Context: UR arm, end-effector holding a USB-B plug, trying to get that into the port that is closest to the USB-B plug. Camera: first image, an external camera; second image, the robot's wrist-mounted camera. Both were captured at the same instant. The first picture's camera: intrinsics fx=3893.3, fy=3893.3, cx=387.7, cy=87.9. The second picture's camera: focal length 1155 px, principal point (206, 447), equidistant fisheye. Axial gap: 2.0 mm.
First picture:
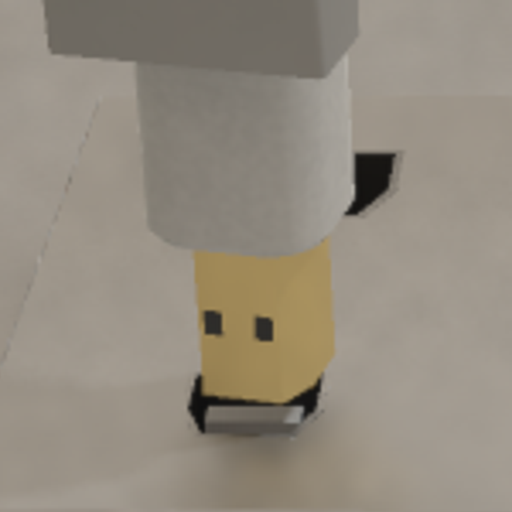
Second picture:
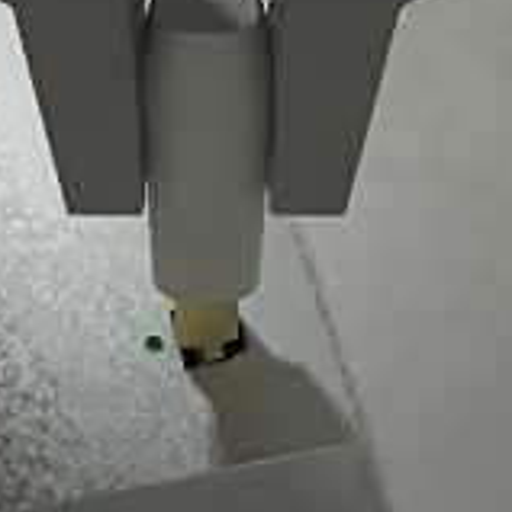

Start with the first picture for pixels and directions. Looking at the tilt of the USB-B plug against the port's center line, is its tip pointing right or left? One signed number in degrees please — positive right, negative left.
0.0

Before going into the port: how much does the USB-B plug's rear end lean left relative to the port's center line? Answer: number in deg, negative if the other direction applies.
0.0

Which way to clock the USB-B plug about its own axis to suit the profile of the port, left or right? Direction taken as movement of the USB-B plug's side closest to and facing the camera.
Right

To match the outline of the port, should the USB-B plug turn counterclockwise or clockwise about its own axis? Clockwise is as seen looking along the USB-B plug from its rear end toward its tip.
Counterclockwise
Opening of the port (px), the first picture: (253, 403)
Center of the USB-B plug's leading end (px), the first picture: (261, 375)
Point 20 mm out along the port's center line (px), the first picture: (235, 135)
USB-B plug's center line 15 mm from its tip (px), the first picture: (248, 174)
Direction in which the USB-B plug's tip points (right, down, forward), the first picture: [0.04, 0.91, 0.42]
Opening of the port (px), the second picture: (209, 333)
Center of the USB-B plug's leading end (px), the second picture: (206, 319)
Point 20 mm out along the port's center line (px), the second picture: (210, 229)
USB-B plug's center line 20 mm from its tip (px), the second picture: (206, 213)
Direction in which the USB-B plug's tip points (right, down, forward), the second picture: [0.00, 0.47, 0.88]
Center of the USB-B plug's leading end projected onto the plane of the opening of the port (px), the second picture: (206, 329)
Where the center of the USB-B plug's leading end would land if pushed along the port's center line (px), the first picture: (263, 401)

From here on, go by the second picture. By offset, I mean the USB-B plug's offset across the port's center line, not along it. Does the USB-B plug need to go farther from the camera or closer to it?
Closer to the camera, by 0.6 mm.
